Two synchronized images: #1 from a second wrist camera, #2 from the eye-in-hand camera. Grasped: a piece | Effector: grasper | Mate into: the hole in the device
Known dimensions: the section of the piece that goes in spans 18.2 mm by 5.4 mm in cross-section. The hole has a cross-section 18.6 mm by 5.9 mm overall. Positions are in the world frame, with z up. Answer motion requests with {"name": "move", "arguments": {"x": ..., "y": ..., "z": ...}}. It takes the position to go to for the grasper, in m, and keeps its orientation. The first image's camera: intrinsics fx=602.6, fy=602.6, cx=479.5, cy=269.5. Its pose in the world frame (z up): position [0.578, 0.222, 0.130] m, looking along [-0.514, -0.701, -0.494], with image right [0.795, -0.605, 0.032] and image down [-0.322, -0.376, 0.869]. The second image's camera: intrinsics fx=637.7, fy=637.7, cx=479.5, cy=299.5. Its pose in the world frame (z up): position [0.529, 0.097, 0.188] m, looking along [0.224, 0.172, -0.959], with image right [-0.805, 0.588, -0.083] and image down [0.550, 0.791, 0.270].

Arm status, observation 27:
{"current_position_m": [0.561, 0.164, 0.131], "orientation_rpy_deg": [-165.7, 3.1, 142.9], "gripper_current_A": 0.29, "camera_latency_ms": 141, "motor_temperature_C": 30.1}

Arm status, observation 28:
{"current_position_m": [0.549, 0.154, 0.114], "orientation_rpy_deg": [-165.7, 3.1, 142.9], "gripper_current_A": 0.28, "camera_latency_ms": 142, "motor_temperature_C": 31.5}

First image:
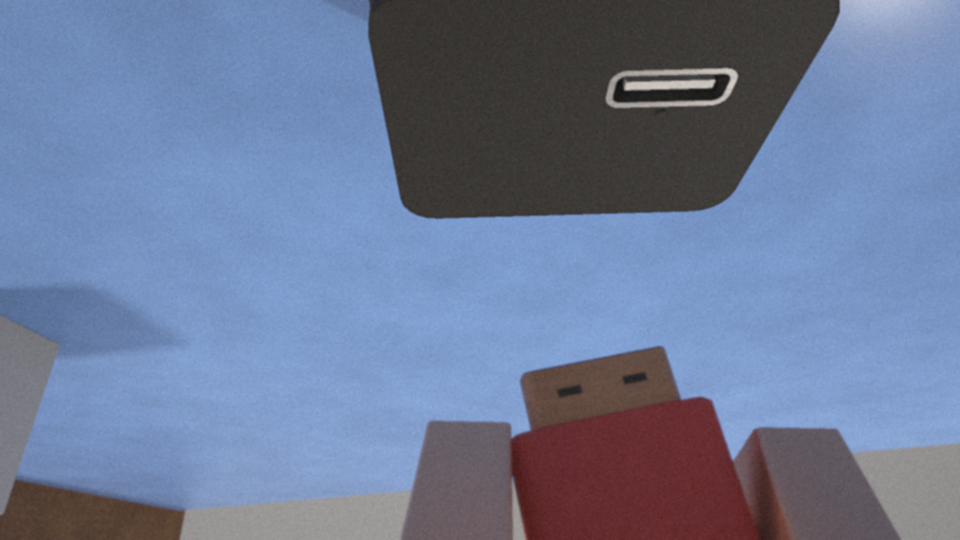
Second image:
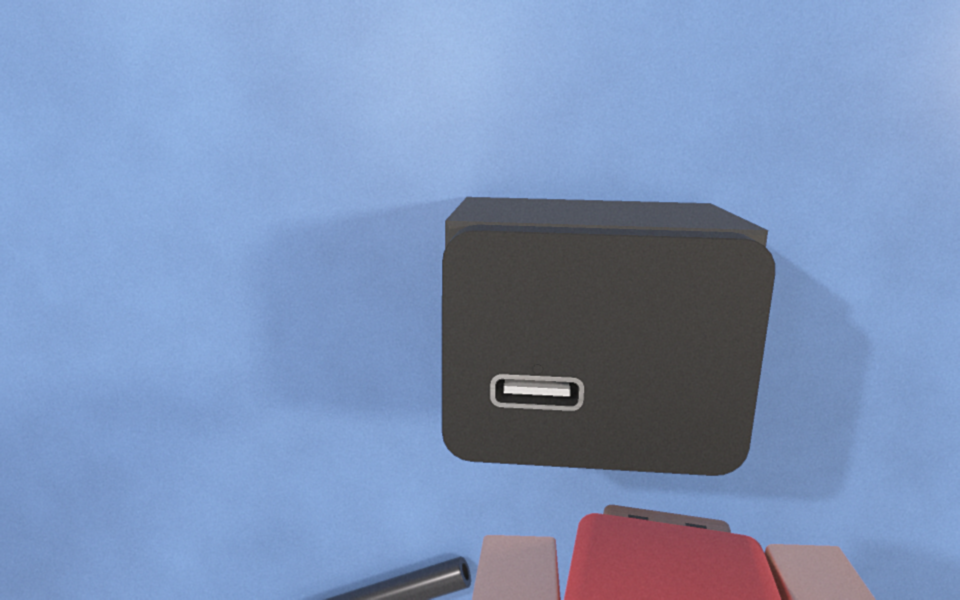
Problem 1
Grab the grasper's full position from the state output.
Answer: [0.549, 0.154, 0.114]
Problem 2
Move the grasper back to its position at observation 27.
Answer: {"name": "move", "arguments": {"x": 0.561, "y": 0.164, "z": 0.131}}
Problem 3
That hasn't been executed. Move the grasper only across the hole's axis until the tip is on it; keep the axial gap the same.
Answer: {"name": "move", "arguments": {"x": 0.564, "y": 0.142, "z": 0.114}}
